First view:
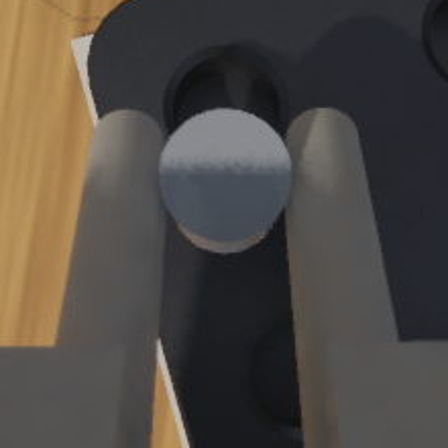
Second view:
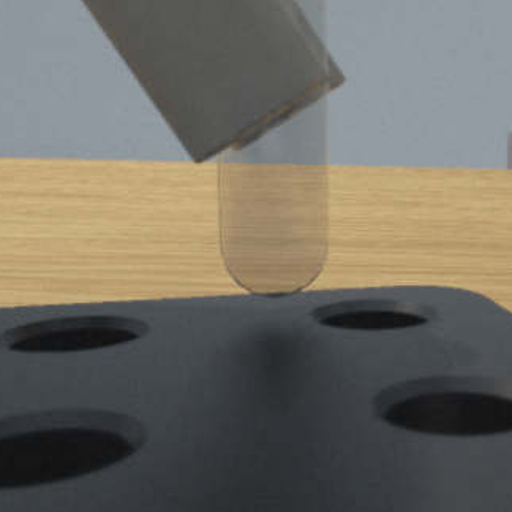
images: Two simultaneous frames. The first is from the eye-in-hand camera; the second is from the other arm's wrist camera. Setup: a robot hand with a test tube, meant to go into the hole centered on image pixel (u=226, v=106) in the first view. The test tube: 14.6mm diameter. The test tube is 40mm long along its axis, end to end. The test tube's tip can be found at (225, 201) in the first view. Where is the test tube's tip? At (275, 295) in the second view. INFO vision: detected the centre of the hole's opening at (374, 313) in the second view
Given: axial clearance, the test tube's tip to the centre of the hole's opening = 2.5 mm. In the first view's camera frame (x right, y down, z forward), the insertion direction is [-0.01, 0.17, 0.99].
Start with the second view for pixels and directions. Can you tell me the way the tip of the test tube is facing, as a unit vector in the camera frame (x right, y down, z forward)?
[-0.02, 0.99, 0.17]
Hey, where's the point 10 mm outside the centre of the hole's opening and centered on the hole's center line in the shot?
(374, 242)
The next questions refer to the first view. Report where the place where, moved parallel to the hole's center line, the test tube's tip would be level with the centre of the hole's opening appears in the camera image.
(225, 202)
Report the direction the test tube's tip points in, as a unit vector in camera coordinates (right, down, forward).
[-0.01, 0.17, 0.99]
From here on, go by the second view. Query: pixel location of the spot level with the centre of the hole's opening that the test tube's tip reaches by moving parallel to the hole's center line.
(276, 312)
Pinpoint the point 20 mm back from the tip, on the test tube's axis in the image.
(272, 148)
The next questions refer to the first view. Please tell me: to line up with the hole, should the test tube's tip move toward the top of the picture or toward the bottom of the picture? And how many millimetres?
up, 13.5 mm
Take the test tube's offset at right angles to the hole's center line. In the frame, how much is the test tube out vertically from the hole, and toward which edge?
13.5 mm, toward the bottom edge
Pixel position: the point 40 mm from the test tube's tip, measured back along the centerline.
(225, 175)
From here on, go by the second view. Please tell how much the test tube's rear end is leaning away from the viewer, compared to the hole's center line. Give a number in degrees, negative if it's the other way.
0
